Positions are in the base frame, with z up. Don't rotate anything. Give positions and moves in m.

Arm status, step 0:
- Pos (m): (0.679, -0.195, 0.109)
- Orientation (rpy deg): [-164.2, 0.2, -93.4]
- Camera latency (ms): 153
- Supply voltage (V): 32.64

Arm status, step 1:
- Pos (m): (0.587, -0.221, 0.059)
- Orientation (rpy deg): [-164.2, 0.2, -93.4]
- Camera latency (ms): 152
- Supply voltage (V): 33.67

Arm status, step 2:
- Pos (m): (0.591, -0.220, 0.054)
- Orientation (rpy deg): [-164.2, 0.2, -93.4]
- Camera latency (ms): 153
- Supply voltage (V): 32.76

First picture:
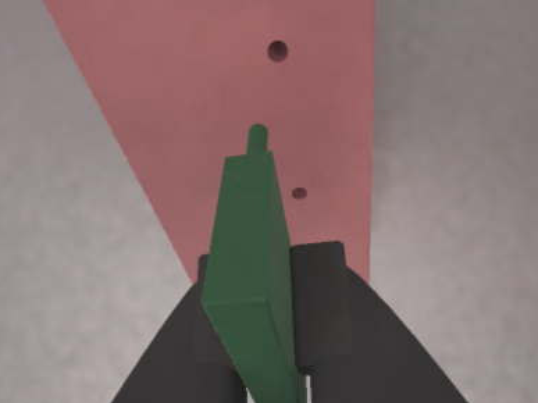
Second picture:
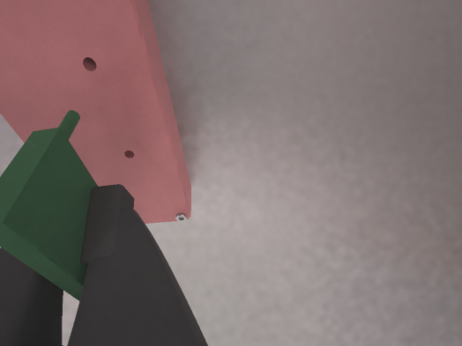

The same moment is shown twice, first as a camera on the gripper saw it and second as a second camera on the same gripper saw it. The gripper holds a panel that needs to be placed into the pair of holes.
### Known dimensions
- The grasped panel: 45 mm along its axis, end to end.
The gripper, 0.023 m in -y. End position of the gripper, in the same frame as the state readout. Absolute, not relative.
(0.591, -0.243, 0.054)
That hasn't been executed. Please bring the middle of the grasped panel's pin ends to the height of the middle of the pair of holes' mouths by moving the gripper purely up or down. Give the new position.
(0.591, -0.220, 0.039)
